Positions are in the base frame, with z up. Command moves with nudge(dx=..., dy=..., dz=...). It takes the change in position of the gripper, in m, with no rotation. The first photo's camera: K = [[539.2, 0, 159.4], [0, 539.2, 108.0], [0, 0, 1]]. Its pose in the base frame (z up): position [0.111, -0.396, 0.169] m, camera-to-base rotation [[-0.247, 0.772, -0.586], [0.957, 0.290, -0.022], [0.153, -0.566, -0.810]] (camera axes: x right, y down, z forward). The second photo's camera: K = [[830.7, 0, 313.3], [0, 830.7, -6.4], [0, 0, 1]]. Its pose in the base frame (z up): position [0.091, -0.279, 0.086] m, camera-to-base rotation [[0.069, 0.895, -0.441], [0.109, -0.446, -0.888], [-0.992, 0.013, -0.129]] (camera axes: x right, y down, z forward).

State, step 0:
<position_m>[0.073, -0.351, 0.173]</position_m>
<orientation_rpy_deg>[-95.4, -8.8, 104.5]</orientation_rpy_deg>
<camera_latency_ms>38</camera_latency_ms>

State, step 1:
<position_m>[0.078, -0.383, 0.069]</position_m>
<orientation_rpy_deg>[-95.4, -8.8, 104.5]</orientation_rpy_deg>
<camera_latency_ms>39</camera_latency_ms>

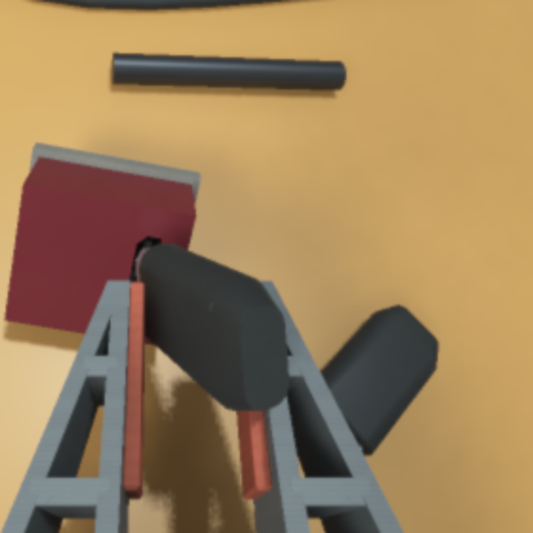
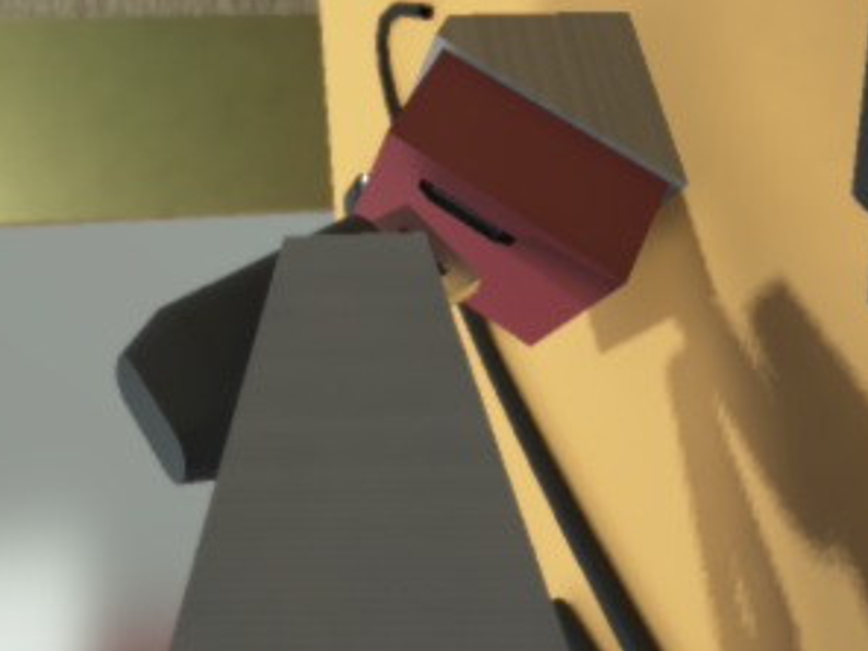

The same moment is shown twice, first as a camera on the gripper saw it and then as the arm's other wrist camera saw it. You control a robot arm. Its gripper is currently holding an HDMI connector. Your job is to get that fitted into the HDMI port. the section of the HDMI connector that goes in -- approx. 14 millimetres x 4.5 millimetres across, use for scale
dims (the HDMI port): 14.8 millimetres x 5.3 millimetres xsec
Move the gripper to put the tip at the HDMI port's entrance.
nudge(dx=-0.005, dy=-0.001, dz=-0.004)

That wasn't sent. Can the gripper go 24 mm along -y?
nudge(dx=0.000, dy=-0.024, dz=0.000)
